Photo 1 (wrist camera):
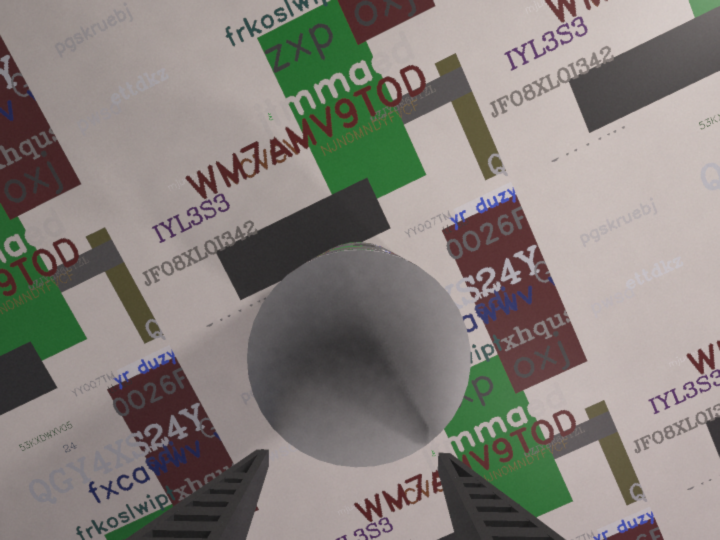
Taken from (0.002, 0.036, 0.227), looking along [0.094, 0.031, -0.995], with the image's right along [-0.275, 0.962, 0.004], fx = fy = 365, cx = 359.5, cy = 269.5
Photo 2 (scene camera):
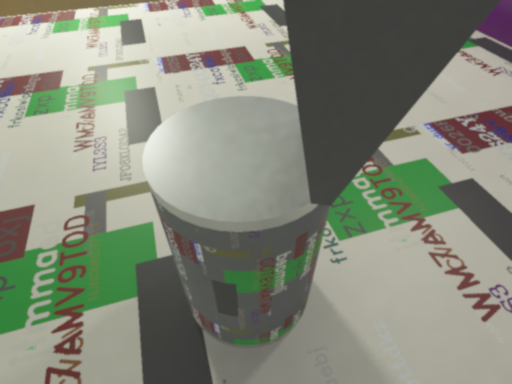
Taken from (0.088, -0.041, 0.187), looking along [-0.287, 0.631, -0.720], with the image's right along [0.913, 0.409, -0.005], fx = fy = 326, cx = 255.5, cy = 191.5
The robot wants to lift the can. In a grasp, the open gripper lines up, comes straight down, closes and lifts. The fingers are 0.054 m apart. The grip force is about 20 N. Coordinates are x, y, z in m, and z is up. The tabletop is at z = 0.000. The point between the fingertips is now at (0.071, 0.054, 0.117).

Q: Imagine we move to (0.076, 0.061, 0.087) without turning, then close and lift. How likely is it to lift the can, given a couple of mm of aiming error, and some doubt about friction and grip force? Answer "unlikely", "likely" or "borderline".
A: unlikely

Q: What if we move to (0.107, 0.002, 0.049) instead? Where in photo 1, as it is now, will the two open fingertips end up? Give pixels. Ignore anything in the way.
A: (185, 413) and (291, 415)

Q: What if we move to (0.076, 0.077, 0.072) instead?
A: (342, 418) and (463, 420)
